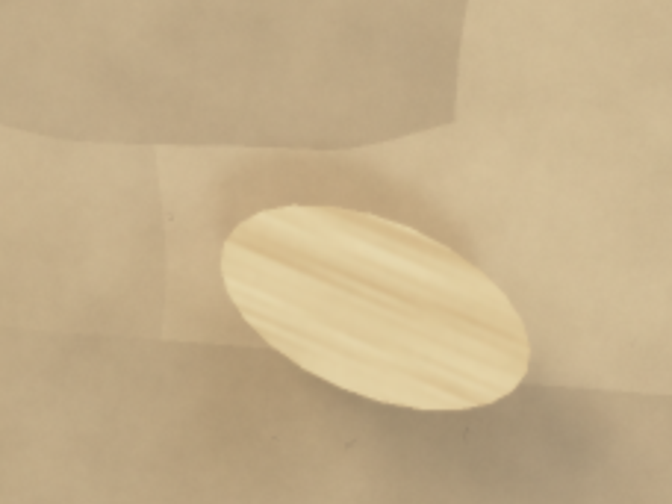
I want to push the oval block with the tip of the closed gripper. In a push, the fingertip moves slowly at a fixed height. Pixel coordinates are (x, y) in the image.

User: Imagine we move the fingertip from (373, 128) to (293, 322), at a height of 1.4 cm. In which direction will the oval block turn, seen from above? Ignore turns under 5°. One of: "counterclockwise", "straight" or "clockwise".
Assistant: counterclockwise
